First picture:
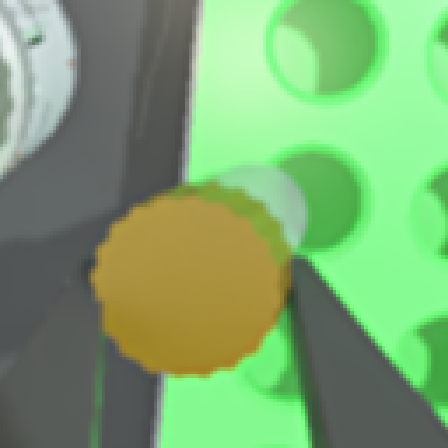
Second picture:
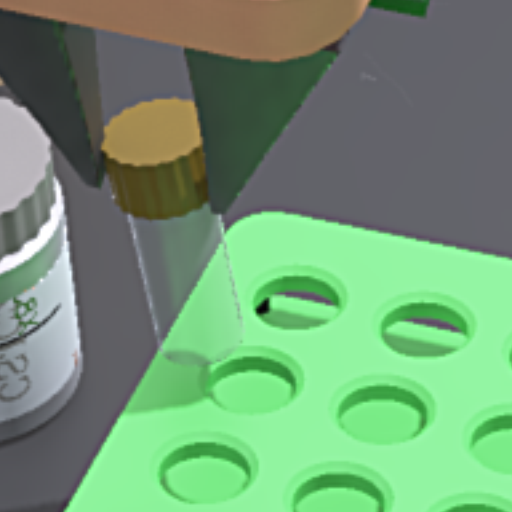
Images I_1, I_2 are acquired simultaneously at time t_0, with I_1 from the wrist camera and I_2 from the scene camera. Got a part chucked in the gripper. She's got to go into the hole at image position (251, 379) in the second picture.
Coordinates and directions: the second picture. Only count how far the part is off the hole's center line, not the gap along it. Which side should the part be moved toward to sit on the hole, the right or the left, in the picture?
right

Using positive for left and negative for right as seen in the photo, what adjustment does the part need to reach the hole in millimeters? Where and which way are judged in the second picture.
-10 mm

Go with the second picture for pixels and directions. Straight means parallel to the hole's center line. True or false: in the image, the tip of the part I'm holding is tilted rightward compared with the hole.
True

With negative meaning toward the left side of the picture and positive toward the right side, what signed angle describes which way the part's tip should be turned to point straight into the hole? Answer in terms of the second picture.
-9°

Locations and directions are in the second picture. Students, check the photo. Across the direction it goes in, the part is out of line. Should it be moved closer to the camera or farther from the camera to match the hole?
Closer

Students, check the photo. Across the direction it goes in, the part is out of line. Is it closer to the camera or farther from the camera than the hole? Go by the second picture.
Farther

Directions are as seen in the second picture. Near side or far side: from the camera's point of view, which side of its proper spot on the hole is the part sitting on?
Far side

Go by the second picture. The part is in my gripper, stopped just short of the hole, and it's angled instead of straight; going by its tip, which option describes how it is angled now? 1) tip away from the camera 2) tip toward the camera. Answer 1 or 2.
2
